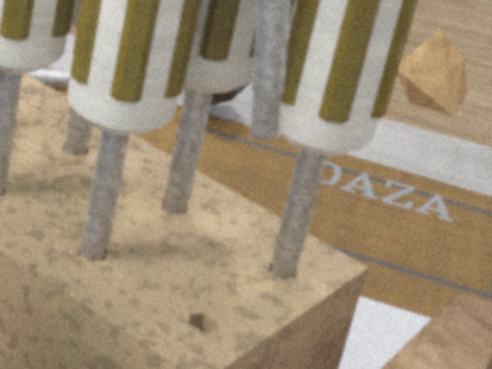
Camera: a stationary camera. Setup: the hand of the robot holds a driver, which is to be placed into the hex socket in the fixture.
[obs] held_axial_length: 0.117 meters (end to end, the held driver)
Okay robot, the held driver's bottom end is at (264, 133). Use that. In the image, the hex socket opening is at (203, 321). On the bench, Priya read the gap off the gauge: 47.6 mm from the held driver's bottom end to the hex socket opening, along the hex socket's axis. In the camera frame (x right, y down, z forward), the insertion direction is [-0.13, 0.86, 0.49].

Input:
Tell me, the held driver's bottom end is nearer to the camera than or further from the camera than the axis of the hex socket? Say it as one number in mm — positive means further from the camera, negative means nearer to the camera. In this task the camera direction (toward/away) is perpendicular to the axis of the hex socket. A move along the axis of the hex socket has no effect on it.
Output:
-1.5

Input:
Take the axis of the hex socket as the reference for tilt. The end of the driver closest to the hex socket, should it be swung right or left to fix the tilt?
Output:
It should be swung left.

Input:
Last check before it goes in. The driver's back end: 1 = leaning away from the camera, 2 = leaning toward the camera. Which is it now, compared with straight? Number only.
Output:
2

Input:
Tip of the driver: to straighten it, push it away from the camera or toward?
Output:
Toward

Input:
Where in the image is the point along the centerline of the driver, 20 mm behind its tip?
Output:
(271, 43)

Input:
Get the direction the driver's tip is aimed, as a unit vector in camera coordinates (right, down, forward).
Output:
[0.01, 0.86, 0.52]

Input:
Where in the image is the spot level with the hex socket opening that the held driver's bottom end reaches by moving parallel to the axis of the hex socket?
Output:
(217, 329)

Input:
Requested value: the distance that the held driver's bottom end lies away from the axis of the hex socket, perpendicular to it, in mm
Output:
3.5 mm
